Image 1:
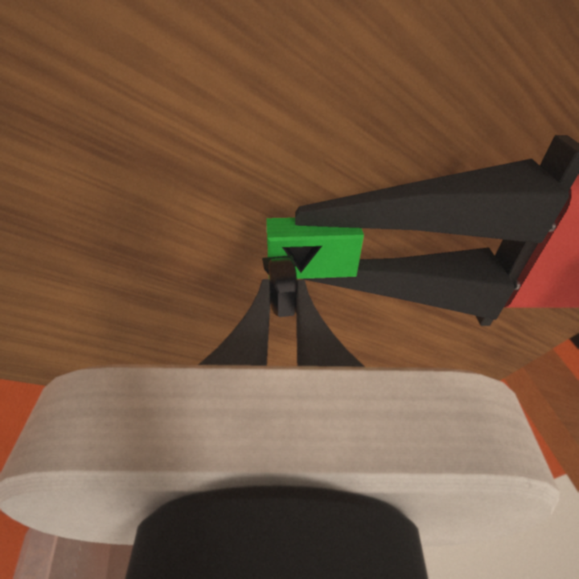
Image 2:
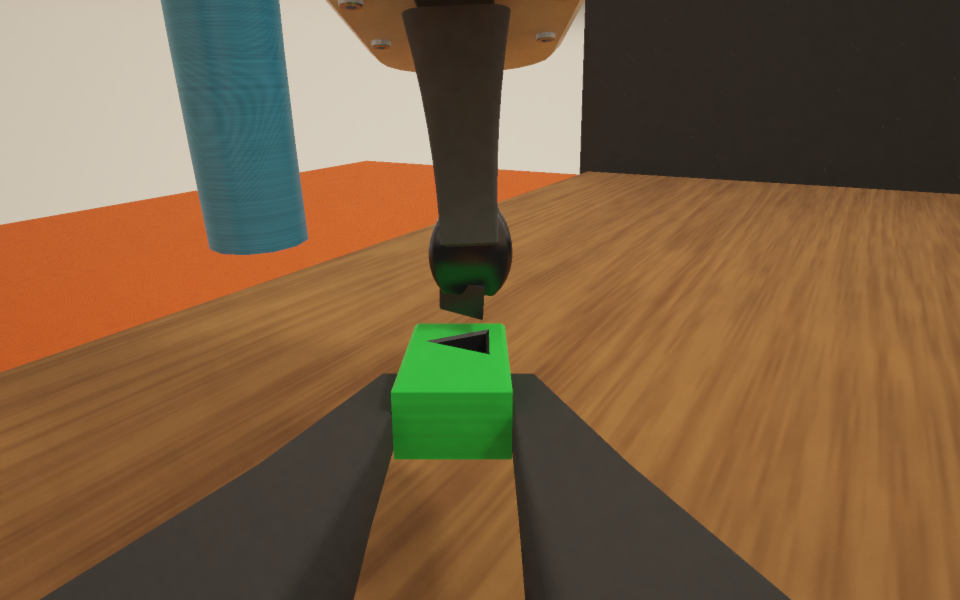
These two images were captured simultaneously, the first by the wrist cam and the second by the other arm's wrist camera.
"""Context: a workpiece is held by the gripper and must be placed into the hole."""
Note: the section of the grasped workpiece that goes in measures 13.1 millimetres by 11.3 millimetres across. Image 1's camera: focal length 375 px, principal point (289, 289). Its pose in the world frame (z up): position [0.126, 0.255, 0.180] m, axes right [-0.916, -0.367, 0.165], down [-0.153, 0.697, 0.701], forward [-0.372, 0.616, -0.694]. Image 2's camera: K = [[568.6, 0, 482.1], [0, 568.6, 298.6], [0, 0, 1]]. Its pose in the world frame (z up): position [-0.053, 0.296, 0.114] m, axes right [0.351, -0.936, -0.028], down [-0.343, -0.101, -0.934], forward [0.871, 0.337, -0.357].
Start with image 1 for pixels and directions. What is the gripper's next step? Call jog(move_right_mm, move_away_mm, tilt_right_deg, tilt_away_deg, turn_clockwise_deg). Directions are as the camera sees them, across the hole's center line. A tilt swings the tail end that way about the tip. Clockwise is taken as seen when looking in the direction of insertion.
jog(11.0, 1.1, -5, 2, 0)
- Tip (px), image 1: (277, 263)
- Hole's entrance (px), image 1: (301, 255)
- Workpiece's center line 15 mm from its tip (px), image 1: (282, 285)
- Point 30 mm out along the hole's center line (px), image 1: (309, 304)
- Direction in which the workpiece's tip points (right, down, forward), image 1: [-0.16, -0.65, 0.75]
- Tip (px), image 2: (468, 310)
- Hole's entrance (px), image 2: (467, 341)
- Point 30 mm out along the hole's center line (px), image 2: (466, 216)
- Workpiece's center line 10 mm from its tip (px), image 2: (469, 273)
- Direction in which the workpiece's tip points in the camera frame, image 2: [-0.05, 0.94, 0.35]
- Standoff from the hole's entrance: 4.4 mm
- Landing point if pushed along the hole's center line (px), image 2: (468, 326)
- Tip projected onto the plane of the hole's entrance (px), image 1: (276, 256)
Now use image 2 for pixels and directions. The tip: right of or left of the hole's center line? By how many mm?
0.2 mm right
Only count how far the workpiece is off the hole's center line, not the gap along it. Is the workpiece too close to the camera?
No.
